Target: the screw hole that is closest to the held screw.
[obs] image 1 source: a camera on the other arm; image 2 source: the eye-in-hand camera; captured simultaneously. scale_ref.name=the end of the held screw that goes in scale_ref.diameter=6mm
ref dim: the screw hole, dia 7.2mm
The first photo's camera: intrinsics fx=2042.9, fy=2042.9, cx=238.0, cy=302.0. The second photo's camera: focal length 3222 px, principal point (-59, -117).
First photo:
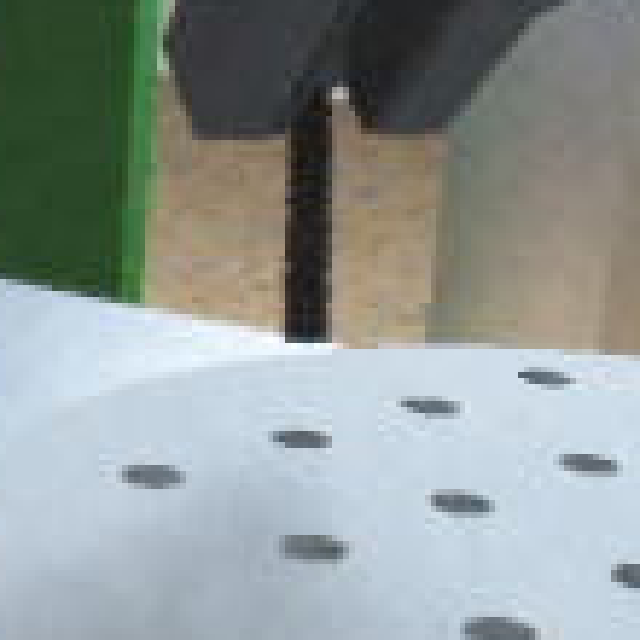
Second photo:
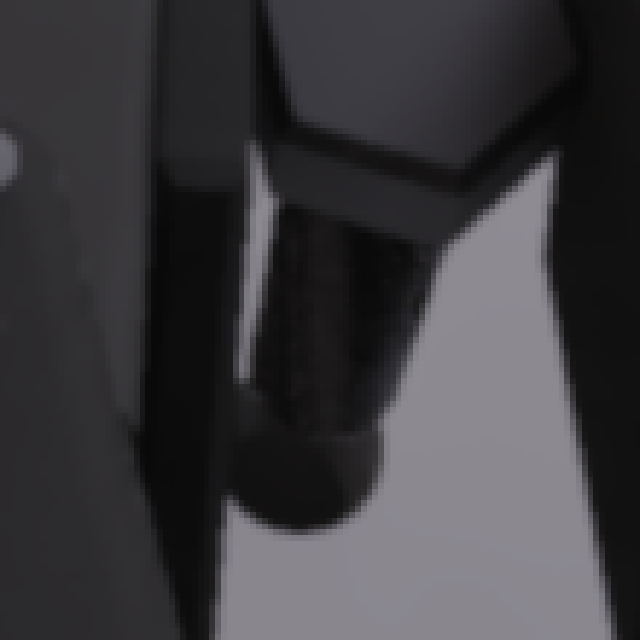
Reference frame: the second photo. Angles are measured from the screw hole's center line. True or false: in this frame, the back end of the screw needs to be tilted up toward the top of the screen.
False

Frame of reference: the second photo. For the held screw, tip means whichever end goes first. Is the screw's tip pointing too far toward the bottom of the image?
Yes

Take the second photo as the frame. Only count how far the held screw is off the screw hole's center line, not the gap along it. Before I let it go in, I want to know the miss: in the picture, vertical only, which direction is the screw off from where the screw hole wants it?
Up

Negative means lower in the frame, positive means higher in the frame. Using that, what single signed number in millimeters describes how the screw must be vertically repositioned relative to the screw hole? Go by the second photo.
-1.2 mm
